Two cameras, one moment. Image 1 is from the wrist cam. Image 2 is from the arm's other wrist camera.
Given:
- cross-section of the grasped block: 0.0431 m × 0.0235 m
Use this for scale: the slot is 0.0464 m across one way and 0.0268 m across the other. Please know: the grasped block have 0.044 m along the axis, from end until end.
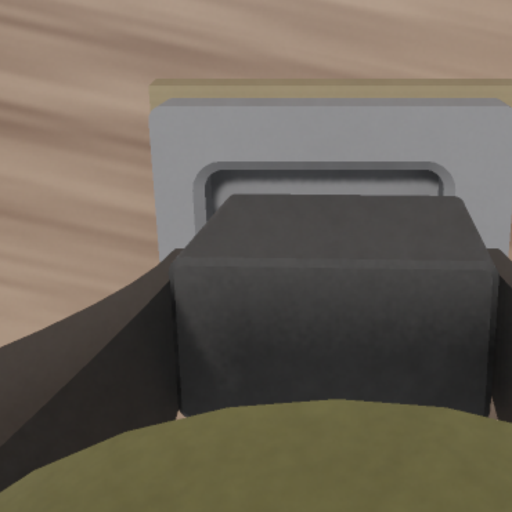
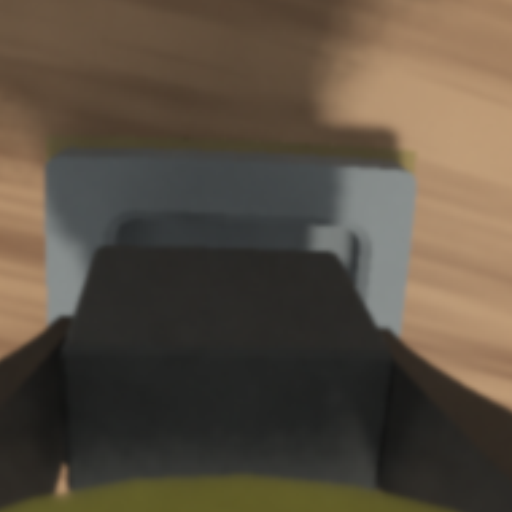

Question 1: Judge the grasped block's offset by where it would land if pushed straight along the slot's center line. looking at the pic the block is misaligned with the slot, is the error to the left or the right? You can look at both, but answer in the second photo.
to the left
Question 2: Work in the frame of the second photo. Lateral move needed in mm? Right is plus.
4 mm
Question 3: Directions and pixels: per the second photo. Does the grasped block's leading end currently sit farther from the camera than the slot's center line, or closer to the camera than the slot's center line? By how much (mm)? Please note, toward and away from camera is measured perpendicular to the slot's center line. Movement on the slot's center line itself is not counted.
0 mm
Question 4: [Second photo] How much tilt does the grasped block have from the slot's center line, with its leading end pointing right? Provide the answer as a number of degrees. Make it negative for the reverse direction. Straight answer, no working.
-3
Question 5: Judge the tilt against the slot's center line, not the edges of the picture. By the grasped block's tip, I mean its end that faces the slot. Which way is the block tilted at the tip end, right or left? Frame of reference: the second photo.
Left
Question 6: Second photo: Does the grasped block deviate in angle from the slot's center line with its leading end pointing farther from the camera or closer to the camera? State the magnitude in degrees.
2° closer
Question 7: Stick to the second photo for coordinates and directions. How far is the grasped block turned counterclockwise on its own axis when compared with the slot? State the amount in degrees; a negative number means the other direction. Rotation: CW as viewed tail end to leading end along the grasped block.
0
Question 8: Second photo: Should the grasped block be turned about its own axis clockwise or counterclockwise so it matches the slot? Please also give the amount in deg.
0°
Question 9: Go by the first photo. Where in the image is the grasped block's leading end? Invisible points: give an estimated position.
(344, 256)
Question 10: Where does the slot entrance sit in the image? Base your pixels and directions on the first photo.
(324, 239)
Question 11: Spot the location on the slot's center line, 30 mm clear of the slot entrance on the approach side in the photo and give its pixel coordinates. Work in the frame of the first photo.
(321, 292)
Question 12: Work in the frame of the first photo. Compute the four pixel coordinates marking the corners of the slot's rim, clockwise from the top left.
(201, 171), (446, 171), (439, 303), (209, 303)
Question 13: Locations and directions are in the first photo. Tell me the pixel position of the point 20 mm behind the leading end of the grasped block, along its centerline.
(339, 289)
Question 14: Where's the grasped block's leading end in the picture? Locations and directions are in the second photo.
(215, 309)
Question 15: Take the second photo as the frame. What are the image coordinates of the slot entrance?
(235, 293)
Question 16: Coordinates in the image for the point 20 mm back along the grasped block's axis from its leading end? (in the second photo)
(219, 355)
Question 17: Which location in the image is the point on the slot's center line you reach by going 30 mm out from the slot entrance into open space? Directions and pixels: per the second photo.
(238, 352)
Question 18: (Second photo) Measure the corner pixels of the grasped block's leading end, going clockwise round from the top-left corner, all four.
(98, 248), (334, 254), (324, 366), (100, 362)
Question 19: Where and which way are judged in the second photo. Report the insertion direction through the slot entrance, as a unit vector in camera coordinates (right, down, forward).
[0.00, -0.38, 0.92]
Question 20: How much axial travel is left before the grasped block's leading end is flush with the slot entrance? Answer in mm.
10 mm
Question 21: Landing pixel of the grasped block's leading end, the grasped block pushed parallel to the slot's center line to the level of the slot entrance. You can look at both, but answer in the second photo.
(215, 291)
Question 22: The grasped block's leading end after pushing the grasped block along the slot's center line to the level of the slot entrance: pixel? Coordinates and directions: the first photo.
(343, 240)
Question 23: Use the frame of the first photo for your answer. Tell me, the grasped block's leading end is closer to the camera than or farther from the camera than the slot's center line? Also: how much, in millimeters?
0 mm
